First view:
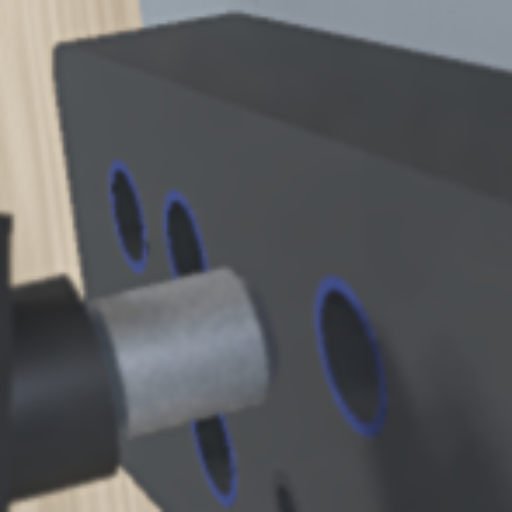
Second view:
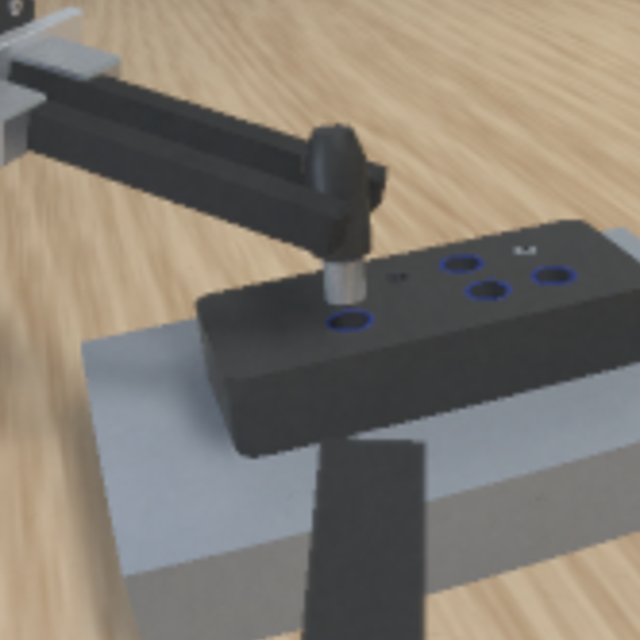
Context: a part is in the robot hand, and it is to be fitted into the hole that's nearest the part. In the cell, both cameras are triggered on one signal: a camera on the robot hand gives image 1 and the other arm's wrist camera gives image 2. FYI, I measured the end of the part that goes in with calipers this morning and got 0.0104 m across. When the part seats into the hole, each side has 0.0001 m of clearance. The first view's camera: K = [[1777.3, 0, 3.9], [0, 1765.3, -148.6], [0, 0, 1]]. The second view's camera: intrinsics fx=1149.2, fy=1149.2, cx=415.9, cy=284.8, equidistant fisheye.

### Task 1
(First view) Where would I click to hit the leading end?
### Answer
(260, 330)

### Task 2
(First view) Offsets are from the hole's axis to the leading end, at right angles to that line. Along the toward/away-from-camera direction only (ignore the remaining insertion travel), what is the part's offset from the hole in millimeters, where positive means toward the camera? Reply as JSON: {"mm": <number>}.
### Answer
{"mm": 2}

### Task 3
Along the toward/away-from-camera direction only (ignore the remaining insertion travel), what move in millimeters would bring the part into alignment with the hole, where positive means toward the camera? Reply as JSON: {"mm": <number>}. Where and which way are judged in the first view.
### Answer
{"mm": -2}

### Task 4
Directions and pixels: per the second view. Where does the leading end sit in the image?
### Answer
(346, 302)

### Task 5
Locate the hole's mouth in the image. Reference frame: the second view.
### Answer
(349, 321)

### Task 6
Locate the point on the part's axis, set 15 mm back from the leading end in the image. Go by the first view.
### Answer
(74, 377)

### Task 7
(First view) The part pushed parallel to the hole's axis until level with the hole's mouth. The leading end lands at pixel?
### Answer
(349, 310)

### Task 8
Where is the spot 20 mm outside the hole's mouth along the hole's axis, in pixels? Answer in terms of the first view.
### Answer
(108, 410)

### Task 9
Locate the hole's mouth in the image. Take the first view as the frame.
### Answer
(349, 355)

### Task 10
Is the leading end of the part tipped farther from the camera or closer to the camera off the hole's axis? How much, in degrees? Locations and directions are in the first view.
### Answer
Closer, 3 deg

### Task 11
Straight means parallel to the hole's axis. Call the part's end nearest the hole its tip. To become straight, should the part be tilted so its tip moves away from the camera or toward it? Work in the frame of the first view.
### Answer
It should be tilted so its tip moves away from the camera.

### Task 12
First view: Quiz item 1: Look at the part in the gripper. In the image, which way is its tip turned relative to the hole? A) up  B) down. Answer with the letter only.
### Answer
A

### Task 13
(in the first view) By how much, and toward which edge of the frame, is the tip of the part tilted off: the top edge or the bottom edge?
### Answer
2° toward the top edge

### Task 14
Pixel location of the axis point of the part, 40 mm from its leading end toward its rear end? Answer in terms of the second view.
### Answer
(333, 149)

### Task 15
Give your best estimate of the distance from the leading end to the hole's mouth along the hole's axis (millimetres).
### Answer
7 mm

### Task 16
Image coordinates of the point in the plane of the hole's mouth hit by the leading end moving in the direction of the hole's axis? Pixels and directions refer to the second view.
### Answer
(349, 328)

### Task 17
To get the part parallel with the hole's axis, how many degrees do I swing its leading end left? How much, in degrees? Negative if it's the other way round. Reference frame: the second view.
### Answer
-1
